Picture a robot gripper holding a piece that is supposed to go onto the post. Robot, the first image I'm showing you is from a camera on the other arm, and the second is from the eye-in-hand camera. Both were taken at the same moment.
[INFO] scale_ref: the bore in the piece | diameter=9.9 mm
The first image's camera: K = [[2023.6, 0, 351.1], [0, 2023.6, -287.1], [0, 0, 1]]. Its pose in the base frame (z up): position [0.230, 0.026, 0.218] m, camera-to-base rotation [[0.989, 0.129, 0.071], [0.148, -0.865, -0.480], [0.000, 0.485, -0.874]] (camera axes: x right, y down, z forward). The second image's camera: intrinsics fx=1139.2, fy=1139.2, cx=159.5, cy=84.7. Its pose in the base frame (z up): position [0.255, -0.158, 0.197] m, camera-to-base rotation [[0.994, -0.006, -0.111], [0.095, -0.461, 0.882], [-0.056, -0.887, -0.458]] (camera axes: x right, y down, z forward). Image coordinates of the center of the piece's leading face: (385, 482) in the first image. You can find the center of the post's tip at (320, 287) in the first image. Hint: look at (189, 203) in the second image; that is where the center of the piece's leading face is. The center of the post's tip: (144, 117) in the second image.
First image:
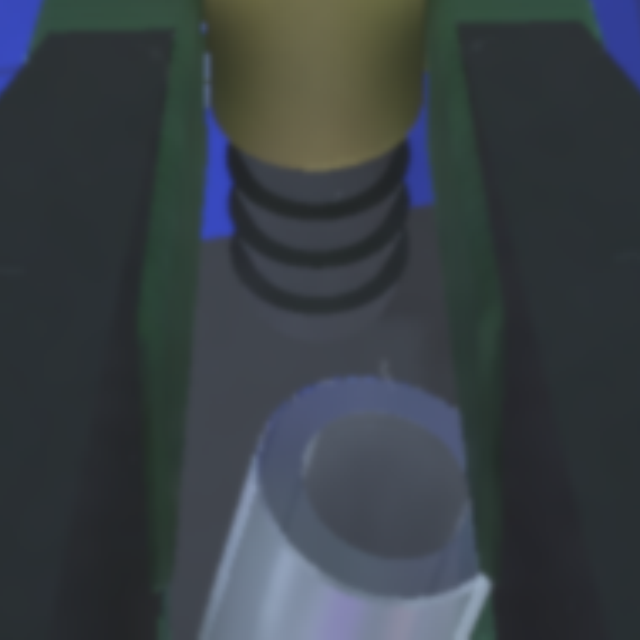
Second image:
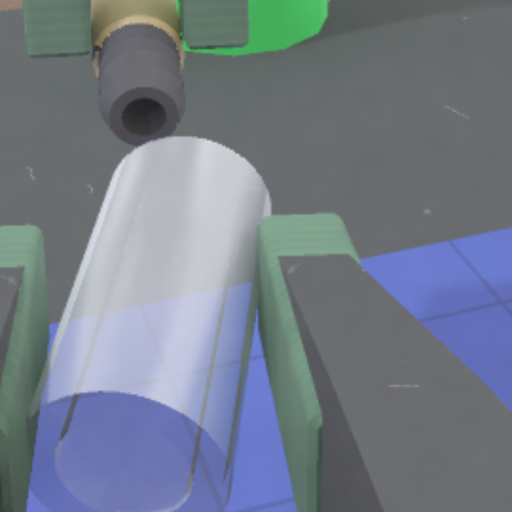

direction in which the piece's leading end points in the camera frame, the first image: [0.22, -0.83, -0.51]
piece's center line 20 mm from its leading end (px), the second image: (152, 352)
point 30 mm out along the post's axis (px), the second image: (161, 301)
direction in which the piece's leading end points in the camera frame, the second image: [0.17, -0.50, 0.85]
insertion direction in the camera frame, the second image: [-0.06, -0.49, 0.87]
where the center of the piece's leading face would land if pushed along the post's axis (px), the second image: (177, 116)
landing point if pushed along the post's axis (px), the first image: (386, 284)

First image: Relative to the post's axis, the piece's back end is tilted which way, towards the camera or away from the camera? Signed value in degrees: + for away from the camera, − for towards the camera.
1

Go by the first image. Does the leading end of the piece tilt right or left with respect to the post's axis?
right

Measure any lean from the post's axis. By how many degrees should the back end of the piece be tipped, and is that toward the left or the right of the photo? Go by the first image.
13°, toward the right.
